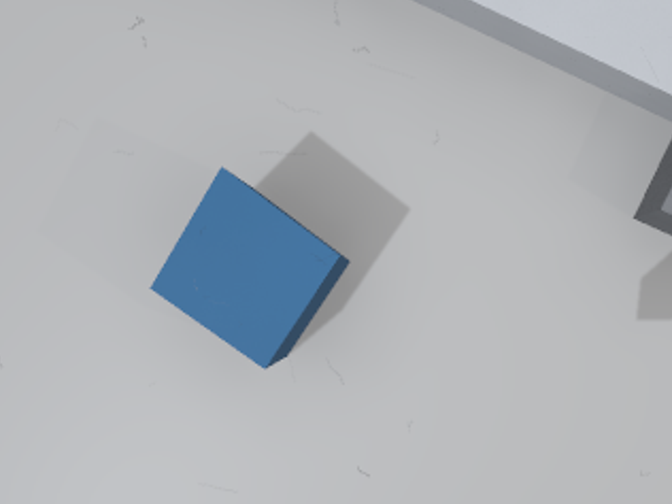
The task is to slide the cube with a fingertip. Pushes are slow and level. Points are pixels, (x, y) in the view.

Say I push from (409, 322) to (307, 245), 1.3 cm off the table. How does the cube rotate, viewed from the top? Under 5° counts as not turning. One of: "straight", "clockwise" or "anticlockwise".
anticlockwise
